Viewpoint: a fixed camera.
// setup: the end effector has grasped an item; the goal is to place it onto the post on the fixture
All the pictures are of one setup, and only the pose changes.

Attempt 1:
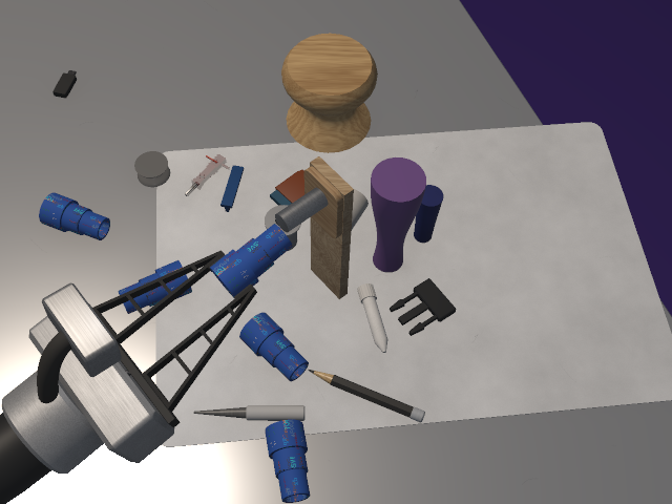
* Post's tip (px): [281, 223]
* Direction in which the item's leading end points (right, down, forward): [0.76, -0.63, 0.17]

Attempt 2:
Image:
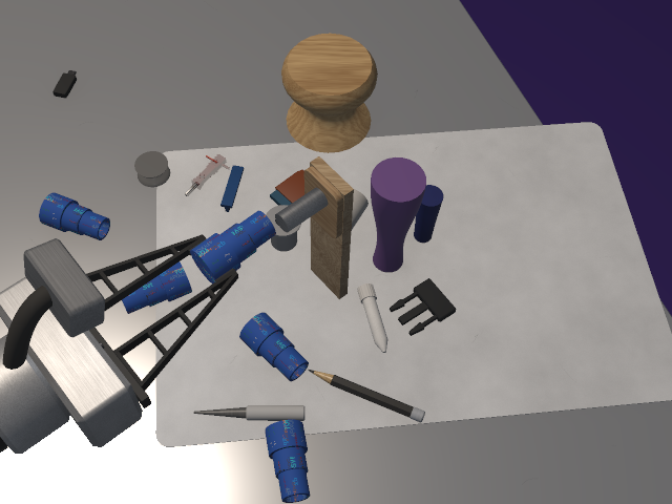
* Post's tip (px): [281, 223]
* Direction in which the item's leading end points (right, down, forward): [0.76, -0.57, 0.32]

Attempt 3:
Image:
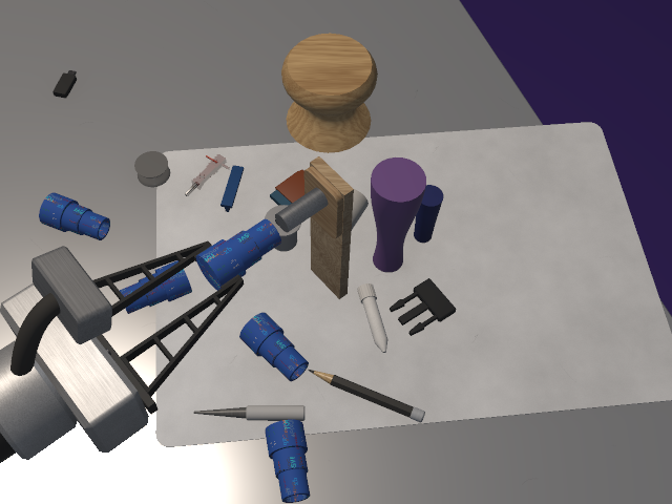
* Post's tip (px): [281, 223]
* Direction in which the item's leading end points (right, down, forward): [0.76, -0.53, 0.37]

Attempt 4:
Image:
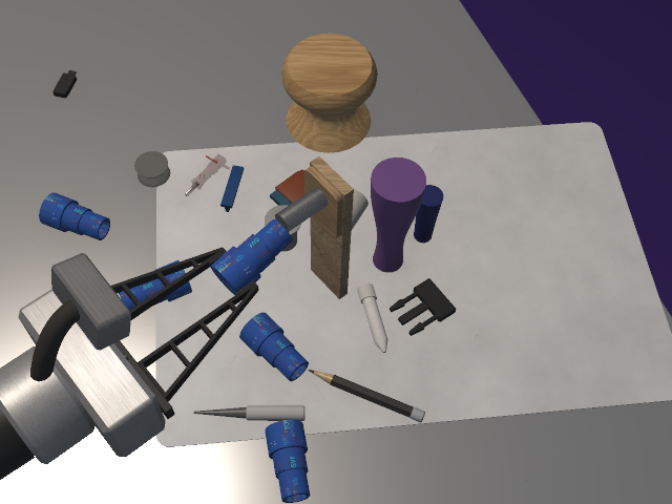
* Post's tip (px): [281, 223]
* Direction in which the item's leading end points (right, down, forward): [0.72, -0.65, 0.24]

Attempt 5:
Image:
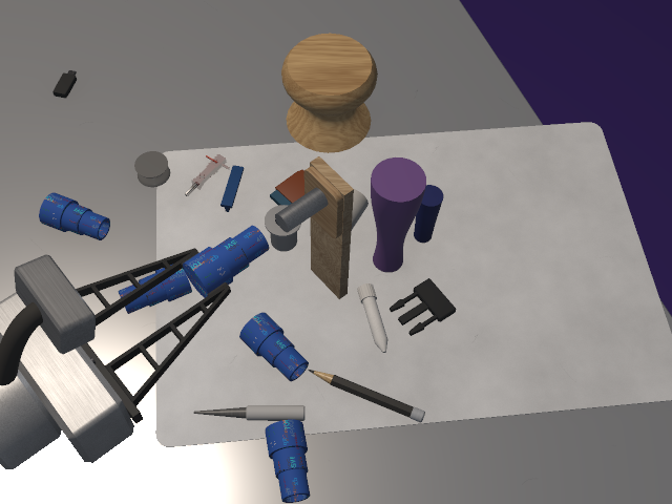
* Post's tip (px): [281, 223]
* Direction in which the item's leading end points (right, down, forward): [0.76, -0.54, 0.35]

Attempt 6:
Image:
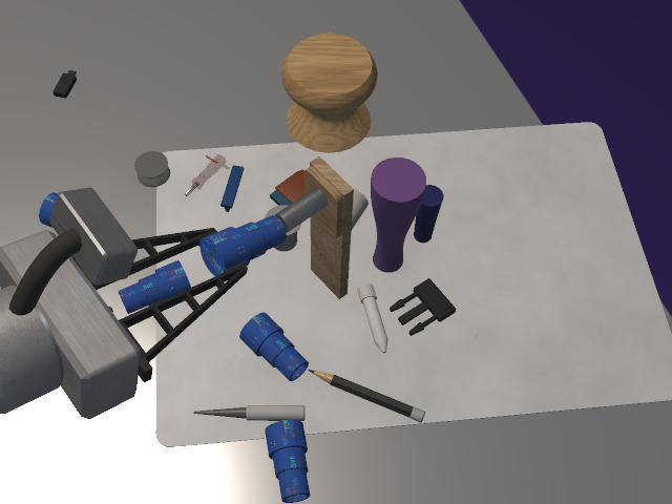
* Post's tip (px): [281, 223]
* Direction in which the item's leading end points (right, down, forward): [0.76, -0.37, 0.54]

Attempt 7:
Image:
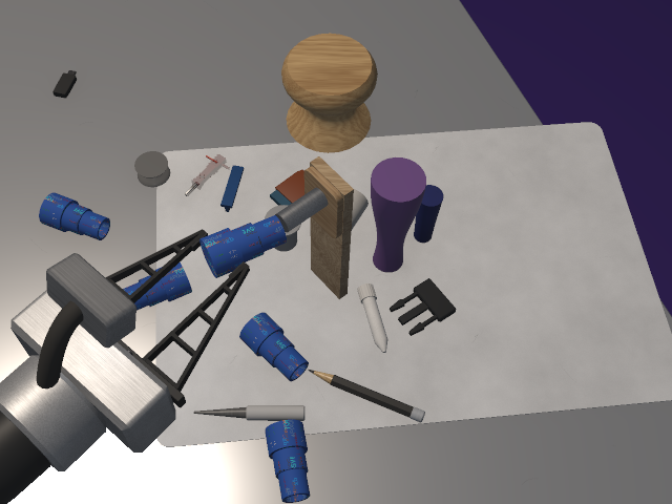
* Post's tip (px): [281, 223]
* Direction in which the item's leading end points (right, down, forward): [0.89, -0.38, 0.26]

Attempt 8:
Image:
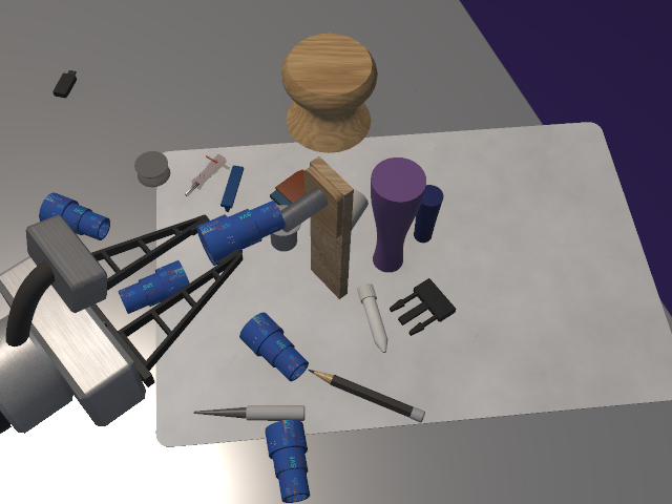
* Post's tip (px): [281, 223]
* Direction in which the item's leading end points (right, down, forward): [0.88, -0.40, 0.25]
